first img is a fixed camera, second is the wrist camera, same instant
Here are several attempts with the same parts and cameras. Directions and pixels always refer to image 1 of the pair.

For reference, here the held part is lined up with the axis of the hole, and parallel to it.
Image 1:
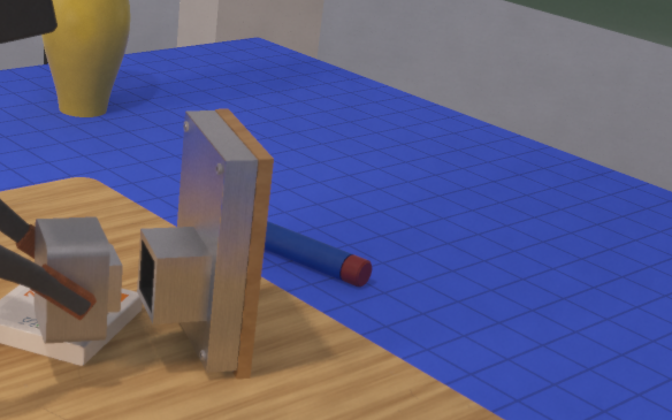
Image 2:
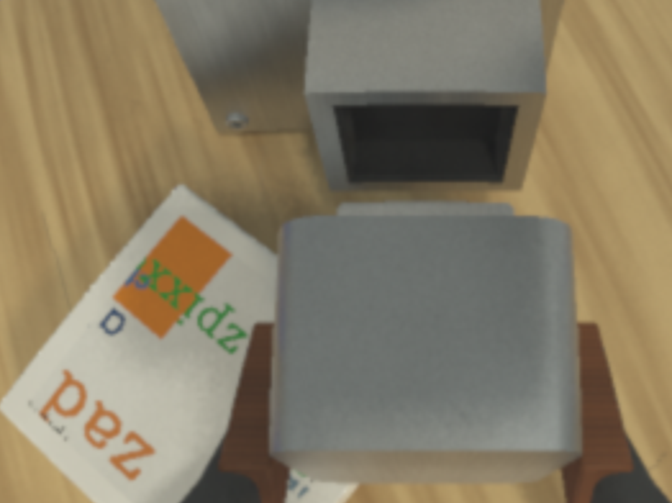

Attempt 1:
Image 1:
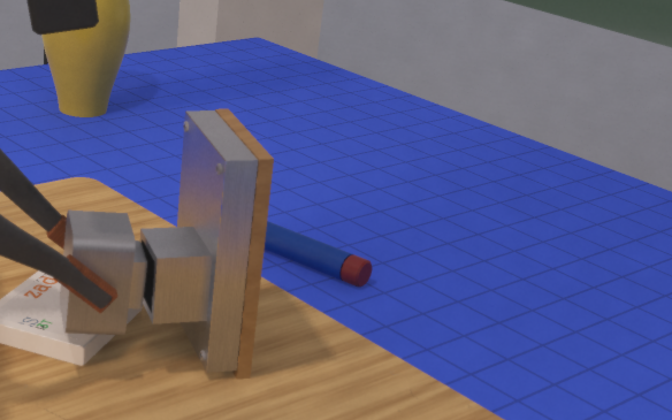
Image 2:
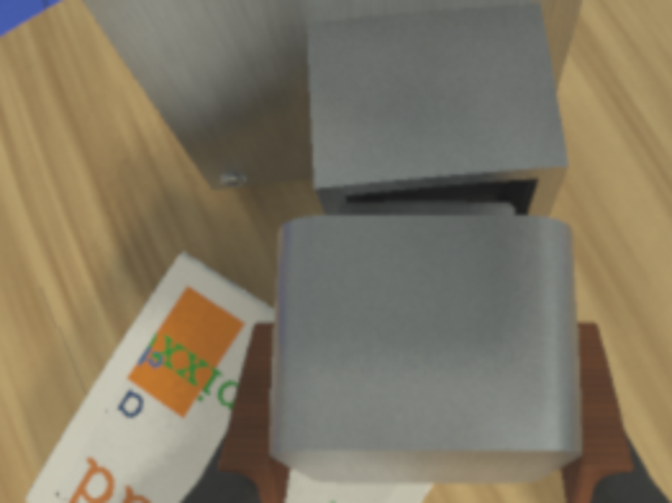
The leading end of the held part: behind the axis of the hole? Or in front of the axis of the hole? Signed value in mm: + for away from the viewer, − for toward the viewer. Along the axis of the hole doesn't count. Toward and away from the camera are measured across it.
+2.3
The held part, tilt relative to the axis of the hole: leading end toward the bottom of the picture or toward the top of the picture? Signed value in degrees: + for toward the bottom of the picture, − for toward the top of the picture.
+5
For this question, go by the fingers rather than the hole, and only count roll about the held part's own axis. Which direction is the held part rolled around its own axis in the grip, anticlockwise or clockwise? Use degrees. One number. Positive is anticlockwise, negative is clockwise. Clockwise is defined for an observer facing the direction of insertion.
0
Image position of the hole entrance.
(146, 275)
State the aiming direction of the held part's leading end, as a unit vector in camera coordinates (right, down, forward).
[0.98, 0.03, 0.22]
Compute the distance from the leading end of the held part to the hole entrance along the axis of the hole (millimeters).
1.7 mm

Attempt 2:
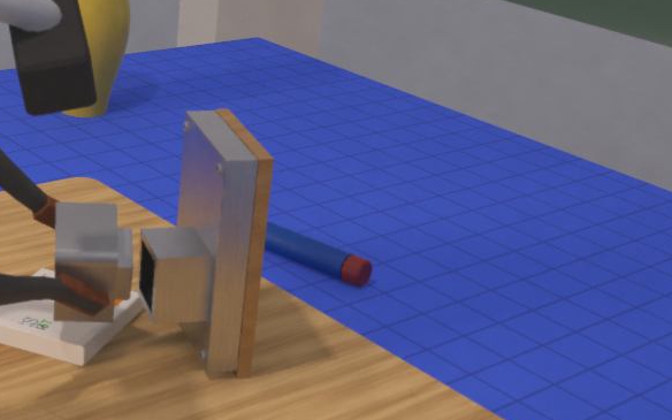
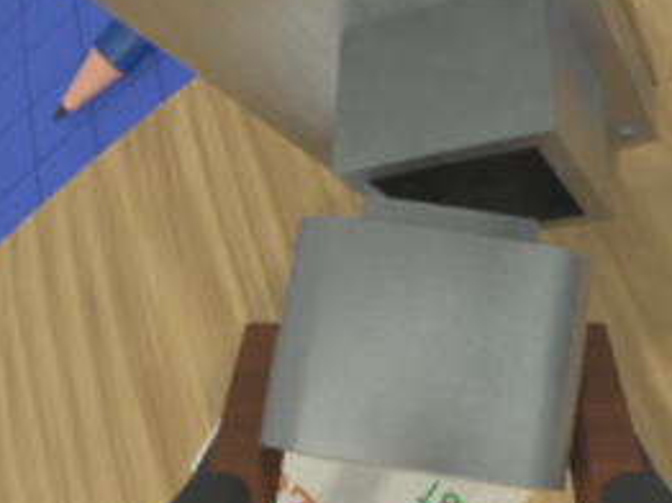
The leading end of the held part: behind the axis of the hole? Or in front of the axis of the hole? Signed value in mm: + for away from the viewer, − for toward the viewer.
+0.8
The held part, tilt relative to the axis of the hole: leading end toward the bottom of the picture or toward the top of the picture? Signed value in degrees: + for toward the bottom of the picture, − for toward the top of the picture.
+4
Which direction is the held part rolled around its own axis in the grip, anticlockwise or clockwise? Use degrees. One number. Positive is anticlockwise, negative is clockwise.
0
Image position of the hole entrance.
(146, 275)
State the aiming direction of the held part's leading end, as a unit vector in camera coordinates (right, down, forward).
[0.99, 0.02, 0.12]
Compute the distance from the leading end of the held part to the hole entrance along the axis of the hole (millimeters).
6.5 mm

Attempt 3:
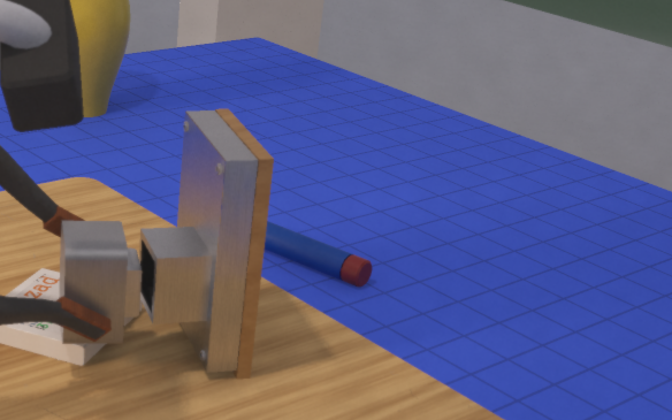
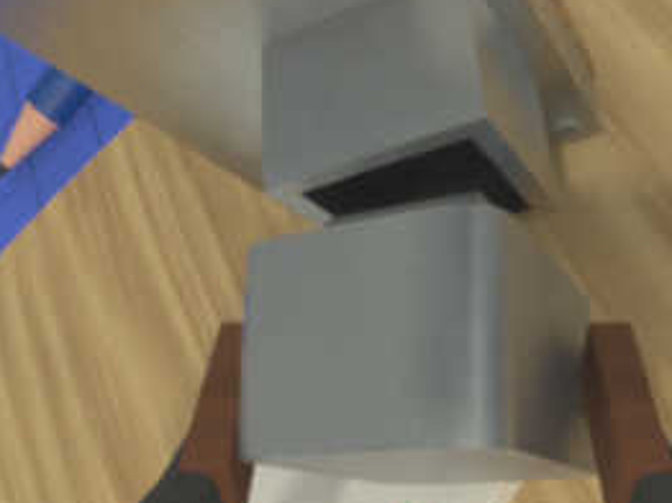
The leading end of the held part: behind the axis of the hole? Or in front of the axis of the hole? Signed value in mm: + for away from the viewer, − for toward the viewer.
+1.1
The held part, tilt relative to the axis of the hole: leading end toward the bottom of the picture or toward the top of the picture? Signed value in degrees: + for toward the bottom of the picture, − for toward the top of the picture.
+3
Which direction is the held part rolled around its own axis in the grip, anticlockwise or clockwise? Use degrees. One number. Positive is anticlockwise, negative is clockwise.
+25
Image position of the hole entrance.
(146, 275)
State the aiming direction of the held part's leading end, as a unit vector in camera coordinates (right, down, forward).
[0.98, 0.00, 0.18]
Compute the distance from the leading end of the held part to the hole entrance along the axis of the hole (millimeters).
3.8 mm

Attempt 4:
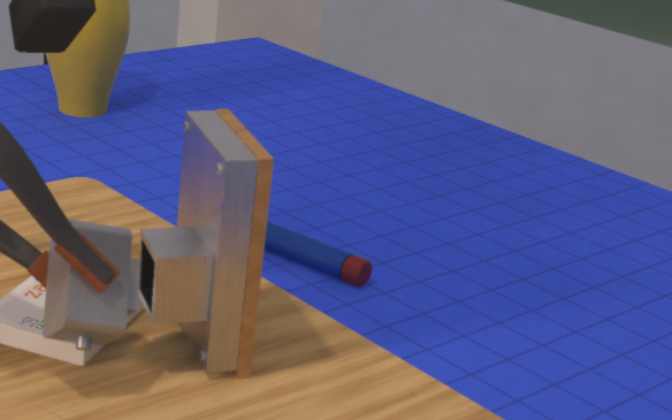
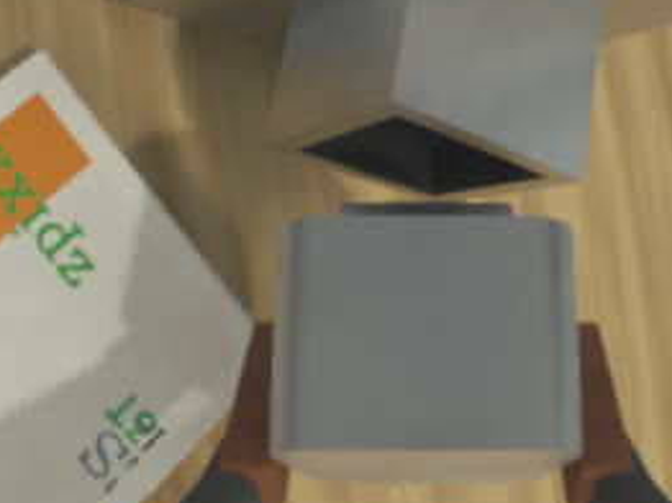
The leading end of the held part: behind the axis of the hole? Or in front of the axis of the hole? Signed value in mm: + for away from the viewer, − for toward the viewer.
-3.4
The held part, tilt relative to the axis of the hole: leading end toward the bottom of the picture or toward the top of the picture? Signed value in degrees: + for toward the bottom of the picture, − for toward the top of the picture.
+11
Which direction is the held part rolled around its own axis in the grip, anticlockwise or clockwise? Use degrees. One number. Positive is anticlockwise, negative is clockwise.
0
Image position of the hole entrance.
(146, 275)
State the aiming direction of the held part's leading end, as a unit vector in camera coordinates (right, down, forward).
[0.91, 0.14, 0.38]
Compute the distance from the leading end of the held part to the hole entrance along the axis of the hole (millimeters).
8.0 mm
